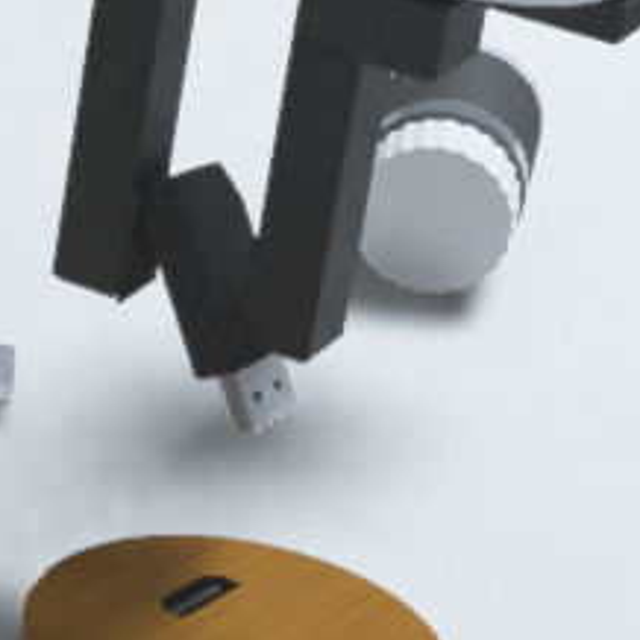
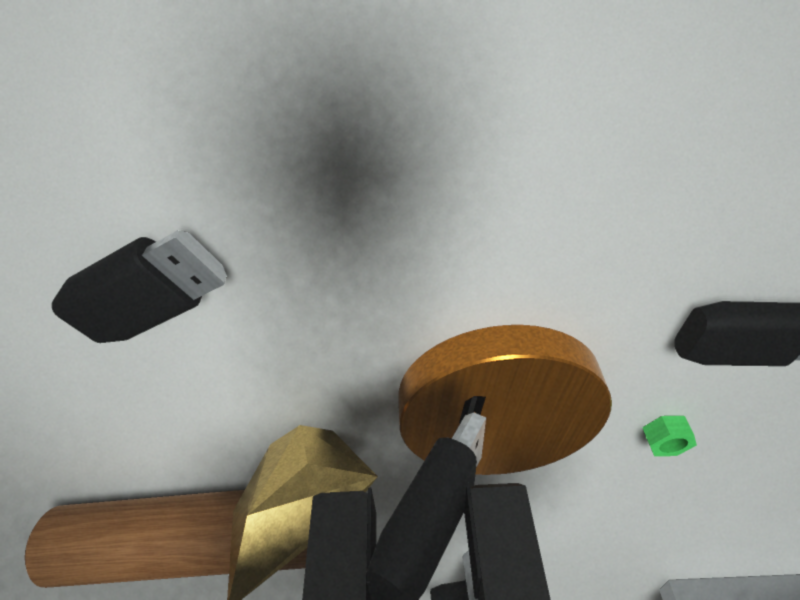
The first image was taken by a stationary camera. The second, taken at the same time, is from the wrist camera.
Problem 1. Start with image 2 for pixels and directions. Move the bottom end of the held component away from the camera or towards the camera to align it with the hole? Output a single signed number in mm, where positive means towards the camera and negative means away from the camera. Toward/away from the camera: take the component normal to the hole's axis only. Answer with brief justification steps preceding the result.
Image 2: tip at (474, 433), hole at (471, 412)
Image 1: tip at (262, 422), hole at (197, 594)
Let g be the gap along the axis, d the offset away from image 2's camera, and s the offset to the right in image 2
s ≈ -0.1 mm
In image 2 it looks 4.4 mm out along the axis: 0.84 g + 0.55 d = 4.4
In image 1 it looks 25.3 mm out along the axis: 0.88 g - 0.46 d - 0.12 s = 25.3
Solving: g = 18.3 mm, d = -20.0 mm
Answer: -20.0
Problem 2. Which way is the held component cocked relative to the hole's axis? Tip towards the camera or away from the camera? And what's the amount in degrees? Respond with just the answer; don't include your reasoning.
10° away
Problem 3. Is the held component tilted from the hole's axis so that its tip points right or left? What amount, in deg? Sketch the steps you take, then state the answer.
Tip at (474, 433)
30 mm back along its center line: (405, 560)
If it were straight, that would be at (497, 588)
The difference has a component of 87.7 px left
At about 5.8 px/mm, that's 87.7 / 5.8 = 15.1 mm
Its tail end leans asin(15.1 / 30) = 30° that way, so its tip points right
Answer: 30° right
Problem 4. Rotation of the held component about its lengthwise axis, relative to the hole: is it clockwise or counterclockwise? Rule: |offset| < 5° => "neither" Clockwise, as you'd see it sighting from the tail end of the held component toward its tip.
Counterclockwise
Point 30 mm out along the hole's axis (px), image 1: (230, 402)
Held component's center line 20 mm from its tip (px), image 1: (219, 287)
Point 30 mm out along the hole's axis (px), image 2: (488, 526)
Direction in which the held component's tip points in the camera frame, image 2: [0.50, -0.56, 0.66]
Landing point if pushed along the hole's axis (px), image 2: (463, 366)
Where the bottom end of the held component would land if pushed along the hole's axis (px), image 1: (242, 537)
